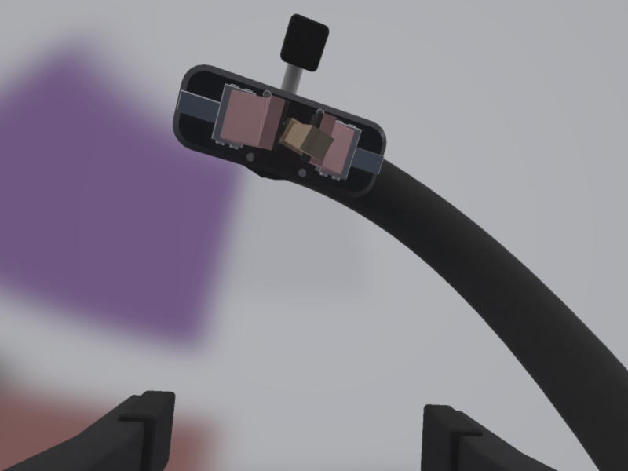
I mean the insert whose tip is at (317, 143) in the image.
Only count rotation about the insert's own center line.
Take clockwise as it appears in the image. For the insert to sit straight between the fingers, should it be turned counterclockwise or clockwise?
counterclockwise
